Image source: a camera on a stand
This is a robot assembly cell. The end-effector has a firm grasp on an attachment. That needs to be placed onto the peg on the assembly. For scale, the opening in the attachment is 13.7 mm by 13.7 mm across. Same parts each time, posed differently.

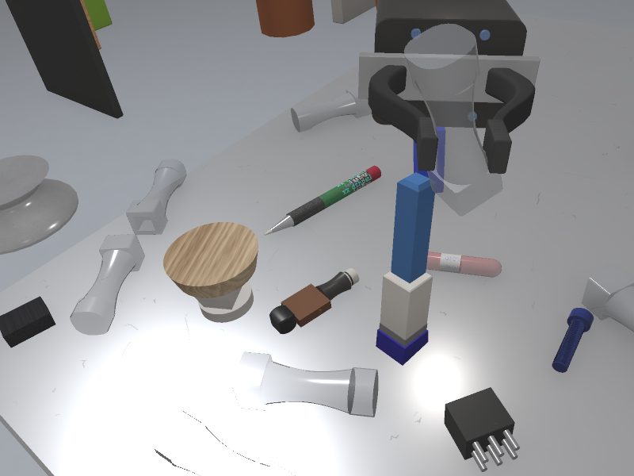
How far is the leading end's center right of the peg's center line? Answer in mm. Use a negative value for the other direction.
22.1
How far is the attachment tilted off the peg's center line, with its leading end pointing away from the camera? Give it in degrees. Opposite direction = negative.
20
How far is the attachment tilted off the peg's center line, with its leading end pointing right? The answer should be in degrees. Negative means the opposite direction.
14
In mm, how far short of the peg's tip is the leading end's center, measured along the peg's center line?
5.5 mm

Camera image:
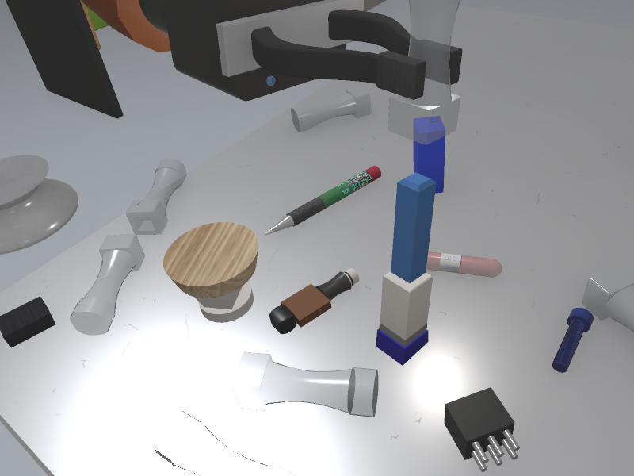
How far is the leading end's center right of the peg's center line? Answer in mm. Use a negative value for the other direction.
0.0
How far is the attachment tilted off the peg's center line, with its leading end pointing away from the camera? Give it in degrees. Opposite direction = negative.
0
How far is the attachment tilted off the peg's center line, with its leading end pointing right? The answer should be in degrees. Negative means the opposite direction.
0
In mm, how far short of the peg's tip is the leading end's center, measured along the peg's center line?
24.3 mm

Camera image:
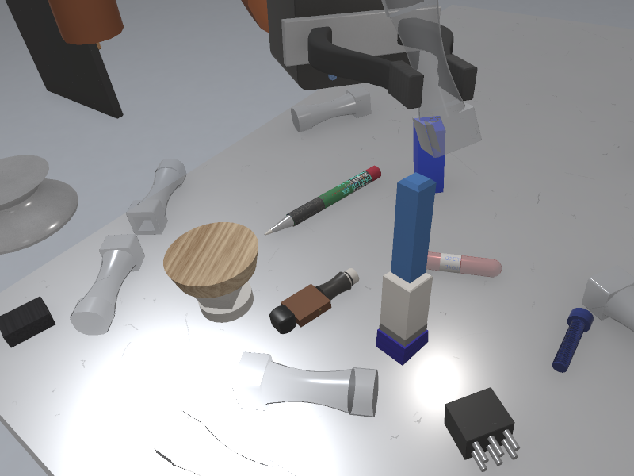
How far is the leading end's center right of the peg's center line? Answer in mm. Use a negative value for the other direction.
13.2
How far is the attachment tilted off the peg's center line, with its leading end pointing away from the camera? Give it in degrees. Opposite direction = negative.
-6
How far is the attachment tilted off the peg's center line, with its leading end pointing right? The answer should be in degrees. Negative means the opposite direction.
21
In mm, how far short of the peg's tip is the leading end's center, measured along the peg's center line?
16.4 mm

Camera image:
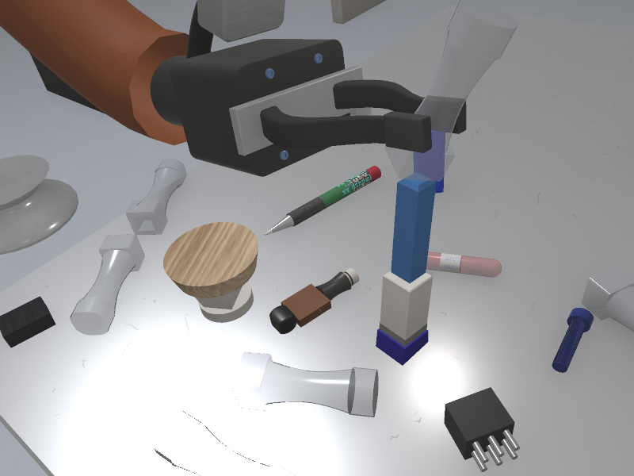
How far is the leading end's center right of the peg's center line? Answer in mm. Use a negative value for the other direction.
-2.7
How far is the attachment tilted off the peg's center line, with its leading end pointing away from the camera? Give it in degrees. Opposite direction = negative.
6
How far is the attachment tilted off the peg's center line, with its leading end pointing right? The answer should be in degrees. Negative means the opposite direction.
-18
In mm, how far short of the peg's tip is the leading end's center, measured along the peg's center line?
6.6 mm

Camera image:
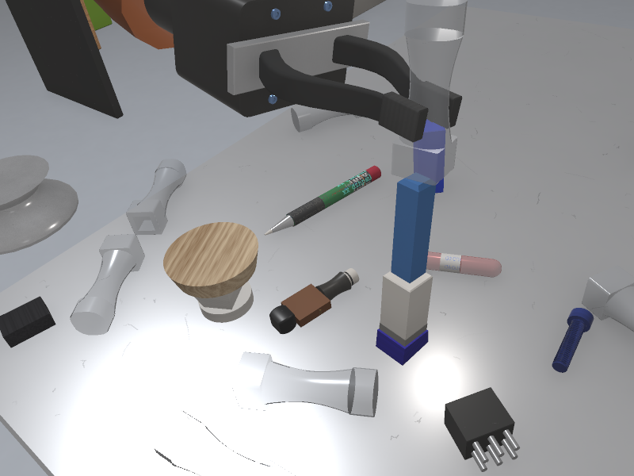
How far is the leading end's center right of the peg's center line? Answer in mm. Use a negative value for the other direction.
2.2
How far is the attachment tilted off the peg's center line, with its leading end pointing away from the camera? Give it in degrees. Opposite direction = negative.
-2
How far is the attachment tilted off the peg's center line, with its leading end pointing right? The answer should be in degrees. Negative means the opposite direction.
1
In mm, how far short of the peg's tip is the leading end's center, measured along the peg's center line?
4.5 mm

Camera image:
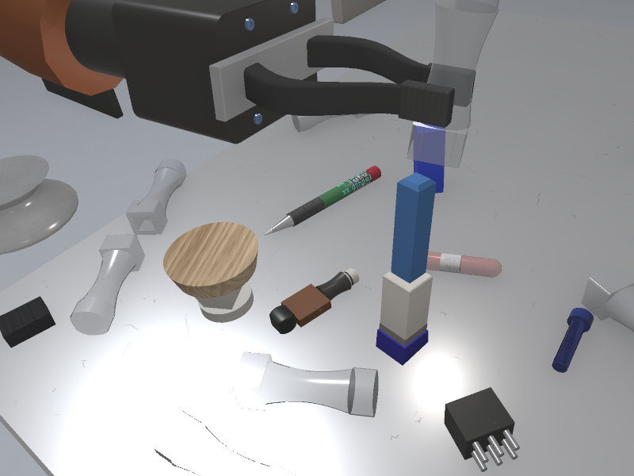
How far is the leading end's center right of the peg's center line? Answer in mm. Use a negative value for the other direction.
6.8
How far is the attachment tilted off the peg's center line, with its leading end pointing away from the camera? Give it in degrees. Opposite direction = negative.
-1
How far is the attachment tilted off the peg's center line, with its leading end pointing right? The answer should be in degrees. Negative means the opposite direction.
-5
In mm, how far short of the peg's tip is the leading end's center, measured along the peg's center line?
17.8 mm

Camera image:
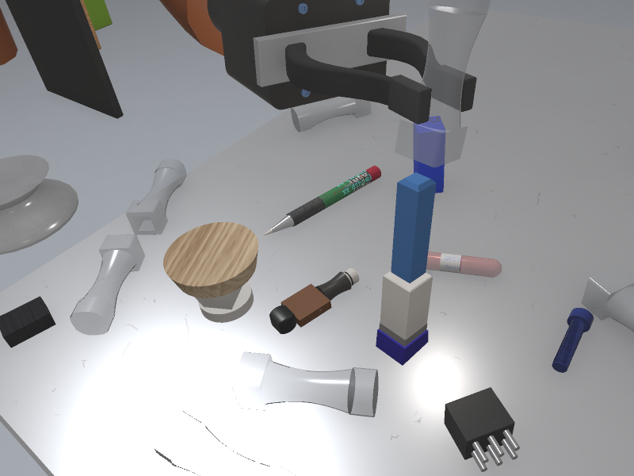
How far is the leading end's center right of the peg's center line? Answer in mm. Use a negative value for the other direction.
3.6
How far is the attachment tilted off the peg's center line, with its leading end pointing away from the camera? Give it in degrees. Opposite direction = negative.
-8
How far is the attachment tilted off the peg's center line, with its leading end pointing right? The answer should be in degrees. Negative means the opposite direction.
-5
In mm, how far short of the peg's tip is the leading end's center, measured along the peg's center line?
13.5 mm

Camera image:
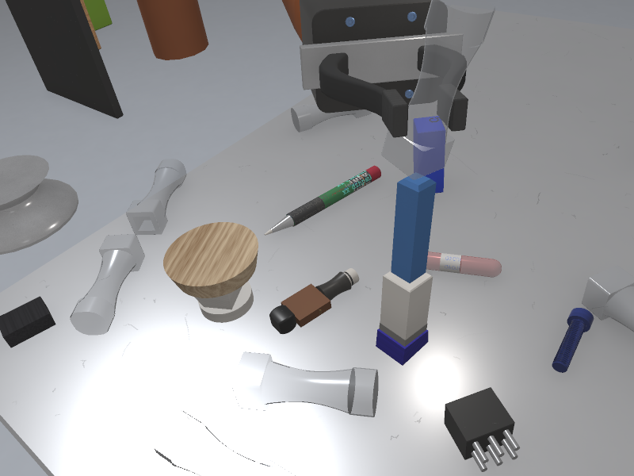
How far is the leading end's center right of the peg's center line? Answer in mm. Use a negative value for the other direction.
-2.7
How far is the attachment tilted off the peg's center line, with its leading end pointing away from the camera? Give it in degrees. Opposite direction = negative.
6
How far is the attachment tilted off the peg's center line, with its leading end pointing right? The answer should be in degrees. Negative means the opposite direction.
-11
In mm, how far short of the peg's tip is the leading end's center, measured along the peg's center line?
7.4 mm
